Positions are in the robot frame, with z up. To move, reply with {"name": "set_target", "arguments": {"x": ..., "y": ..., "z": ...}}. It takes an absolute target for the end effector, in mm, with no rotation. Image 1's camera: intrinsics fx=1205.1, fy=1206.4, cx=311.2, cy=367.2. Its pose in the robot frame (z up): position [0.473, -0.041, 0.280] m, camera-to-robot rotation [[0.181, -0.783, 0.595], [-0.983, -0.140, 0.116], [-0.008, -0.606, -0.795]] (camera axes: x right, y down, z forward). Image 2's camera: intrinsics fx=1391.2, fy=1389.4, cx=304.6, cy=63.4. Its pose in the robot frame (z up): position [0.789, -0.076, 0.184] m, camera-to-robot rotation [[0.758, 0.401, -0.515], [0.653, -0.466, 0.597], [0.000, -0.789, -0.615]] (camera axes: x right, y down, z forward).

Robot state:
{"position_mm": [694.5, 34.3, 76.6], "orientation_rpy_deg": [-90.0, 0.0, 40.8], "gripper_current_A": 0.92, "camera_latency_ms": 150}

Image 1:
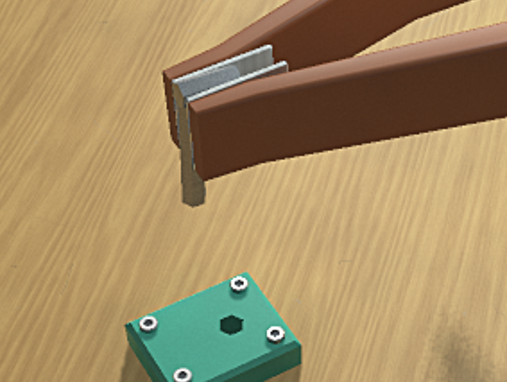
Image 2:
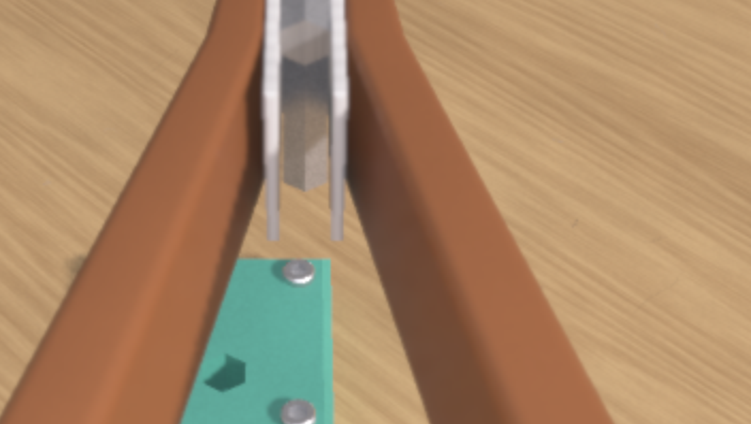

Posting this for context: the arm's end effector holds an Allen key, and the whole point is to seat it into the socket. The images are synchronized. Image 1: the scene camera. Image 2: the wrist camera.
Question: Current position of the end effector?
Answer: [694.5, 34.3, 76.6]
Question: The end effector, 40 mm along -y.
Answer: {"name": "set_target", "arguments": {"x": 694.5, "y": -5.7, "z": 76.6}}
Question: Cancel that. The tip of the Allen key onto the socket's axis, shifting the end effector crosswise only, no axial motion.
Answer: {"name": "set_target", "arguments": {"x": 685.9, "y": 24.6, "z": 76.6}}
